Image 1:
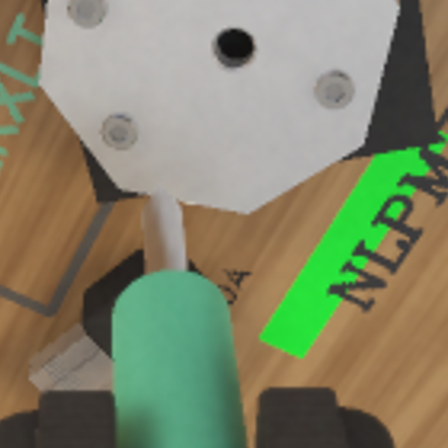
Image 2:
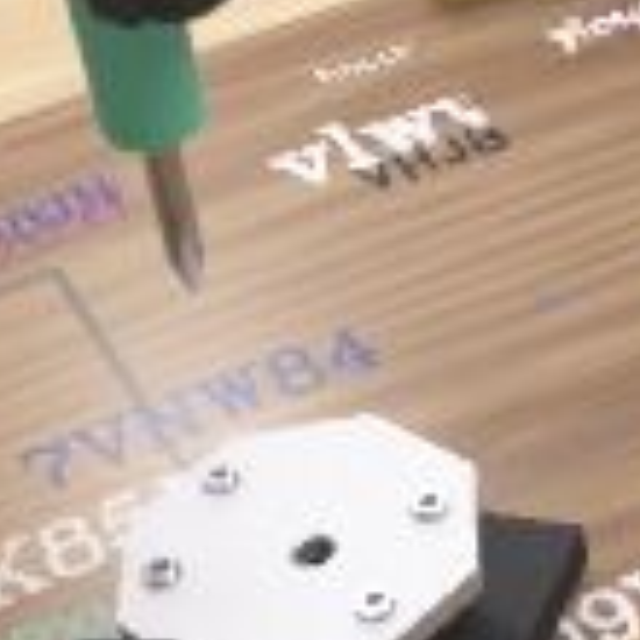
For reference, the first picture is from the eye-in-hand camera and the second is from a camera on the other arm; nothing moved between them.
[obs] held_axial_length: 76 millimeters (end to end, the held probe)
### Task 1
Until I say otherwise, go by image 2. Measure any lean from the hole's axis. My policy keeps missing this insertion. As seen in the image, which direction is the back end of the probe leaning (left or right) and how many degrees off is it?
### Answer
Right, 4 degrees

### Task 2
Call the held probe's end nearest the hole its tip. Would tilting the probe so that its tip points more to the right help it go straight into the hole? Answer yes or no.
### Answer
yes

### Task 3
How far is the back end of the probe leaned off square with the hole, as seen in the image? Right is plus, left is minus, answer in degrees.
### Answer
4°

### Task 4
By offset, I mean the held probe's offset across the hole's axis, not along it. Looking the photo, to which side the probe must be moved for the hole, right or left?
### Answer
Right

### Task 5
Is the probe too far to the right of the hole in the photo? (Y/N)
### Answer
N

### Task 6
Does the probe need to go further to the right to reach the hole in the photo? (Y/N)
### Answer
Y

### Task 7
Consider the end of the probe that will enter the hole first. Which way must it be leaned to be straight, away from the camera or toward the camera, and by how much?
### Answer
Toward the camera, 11°

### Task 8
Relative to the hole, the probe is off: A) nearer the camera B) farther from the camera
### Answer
B
